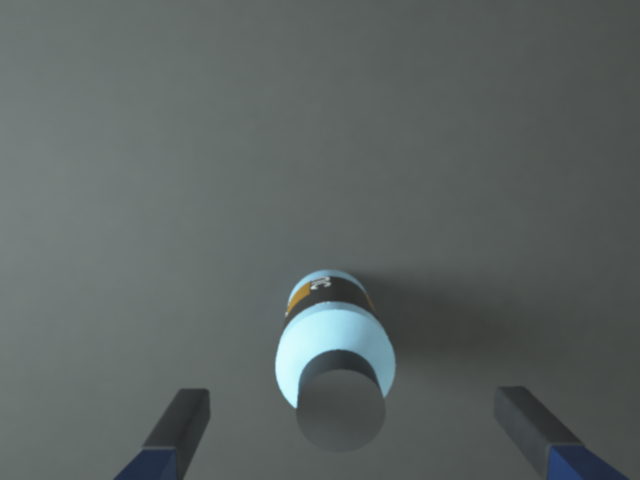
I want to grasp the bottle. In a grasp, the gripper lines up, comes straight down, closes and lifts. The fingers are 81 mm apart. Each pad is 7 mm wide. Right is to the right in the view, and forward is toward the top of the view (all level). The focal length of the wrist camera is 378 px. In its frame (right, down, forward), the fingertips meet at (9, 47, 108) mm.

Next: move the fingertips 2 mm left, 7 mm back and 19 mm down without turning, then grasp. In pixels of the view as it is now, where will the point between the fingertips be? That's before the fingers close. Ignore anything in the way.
(339, 390)

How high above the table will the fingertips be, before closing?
86 mm

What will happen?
It's held firmly, and lifts cleanly.

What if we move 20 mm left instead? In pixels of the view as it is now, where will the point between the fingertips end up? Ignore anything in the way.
(283, 403)

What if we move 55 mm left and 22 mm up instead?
(118, 462)

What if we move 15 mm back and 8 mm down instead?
(349, 434)
